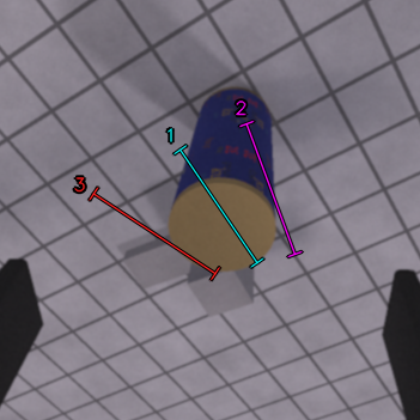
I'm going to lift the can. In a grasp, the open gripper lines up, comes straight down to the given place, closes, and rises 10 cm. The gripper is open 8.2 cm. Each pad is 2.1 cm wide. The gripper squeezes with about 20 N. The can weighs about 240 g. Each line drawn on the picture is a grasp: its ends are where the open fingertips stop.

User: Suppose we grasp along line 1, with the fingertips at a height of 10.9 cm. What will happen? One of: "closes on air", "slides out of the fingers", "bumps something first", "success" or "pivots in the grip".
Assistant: success
